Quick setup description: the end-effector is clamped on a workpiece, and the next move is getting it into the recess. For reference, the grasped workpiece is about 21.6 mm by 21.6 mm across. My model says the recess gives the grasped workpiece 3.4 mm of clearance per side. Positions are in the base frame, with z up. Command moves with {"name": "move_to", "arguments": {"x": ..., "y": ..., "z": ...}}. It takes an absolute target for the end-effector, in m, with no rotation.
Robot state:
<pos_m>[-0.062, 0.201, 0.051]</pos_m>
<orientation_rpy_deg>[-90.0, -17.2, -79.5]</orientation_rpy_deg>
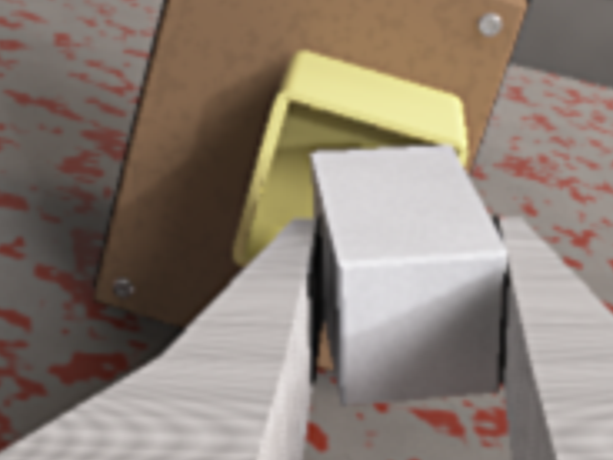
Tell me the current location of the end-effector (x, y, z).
[-0.062, 0.201, 0.051]
